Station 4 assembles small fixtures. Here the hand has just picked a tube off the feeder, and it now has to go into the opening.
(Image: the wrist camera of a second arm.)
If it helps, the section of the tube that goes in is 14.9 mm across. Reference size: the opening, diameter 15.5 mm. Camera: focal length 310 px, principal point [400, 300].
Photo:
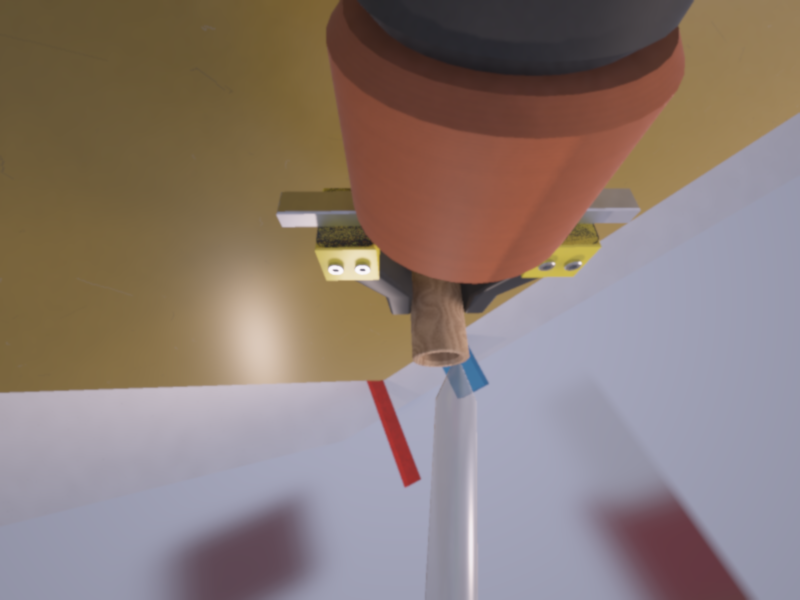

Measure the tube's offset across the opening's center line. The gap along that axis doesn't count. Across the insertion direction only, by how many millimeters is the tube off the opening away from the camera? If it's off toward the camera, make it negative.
-3.4 mm
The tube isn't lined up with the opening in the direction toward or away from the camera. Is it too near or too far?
Too near
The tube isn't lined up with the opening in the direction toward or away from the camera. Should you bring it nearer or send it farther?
Farther
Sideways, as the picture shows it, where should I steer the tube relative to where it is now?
Further left
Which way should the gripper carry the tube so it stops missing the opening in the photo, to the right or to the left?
It should carry it to the left.
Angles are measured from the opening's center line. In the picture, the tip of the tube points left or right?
right
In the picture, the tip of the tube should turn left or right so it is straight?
left
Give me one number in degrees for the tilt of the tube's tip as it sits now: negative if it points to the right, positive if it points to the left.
-7°
